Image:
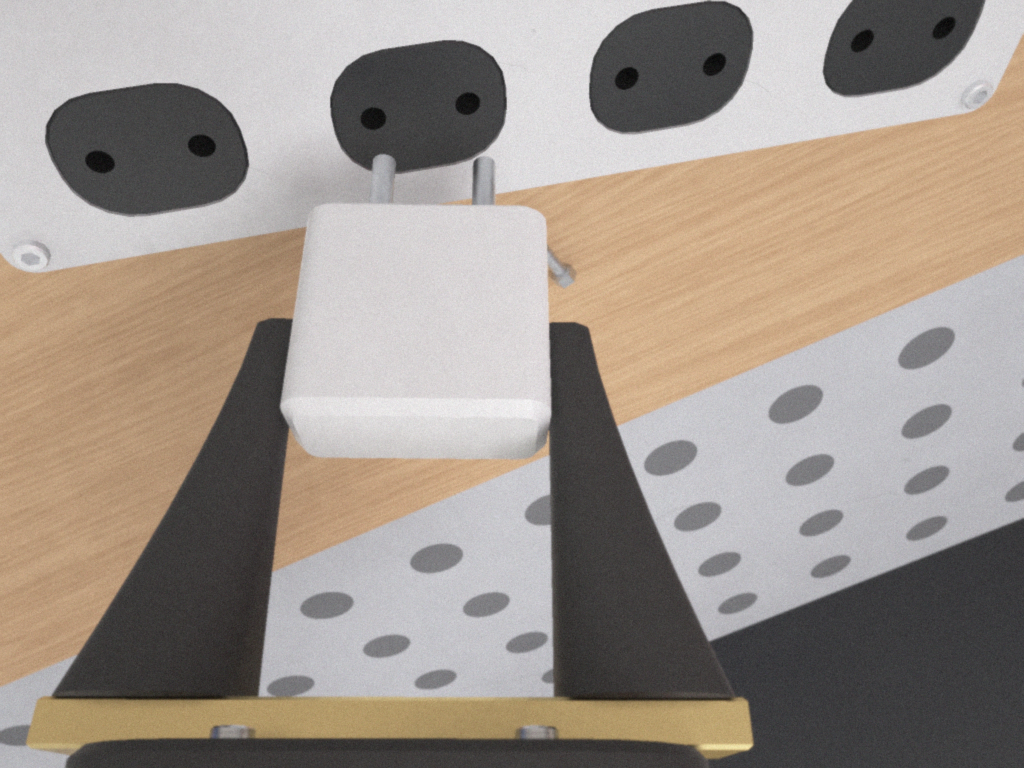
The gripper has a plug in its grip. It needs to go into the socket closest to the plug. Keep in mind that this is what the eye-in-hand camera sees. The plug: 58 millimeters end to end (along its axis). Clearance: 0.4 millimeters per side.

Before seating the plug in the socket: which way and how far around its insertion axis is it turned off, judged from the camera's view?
clockwise 2.0°
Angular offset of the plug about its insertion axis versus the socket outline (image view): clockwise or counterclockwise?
clockwise
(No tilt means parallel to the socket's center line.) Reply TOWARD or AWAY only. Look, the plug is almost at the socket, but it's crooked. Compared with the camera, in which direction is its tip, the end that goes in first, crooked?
TOWARD
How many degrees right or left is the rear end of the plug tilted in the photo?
14.3° left.
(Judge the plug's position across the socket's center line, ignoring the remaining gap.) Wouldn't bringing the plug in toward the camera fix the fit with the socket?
Yes
